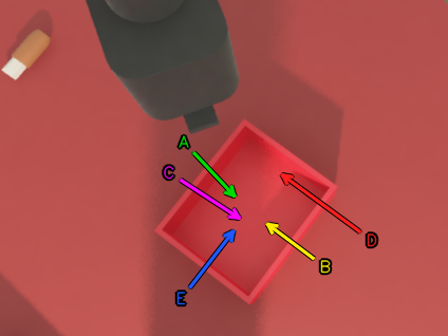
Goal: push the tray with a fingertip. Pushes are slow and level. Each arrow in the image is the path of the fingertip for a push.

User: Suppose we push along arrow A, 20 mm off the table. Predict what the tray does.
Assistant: It slides along with almost no turn.
